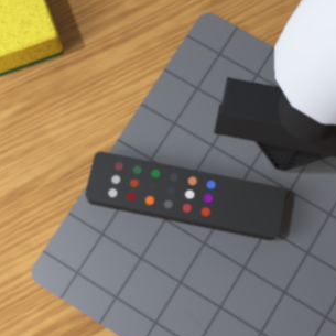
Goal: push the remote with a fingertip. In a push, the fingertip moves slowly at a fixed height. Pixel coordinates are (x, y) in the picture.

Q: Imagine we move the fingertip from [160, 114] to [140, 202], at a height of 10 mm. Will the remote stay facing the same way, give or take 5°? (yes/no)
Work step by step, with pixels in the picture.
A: In the picture, it goes mostly down.
The center of mass is at [184, 195].
The push's line passes left of the center of mass.
Pushing down, left of the center of mass, turns it counterclockwise.
Answer: no
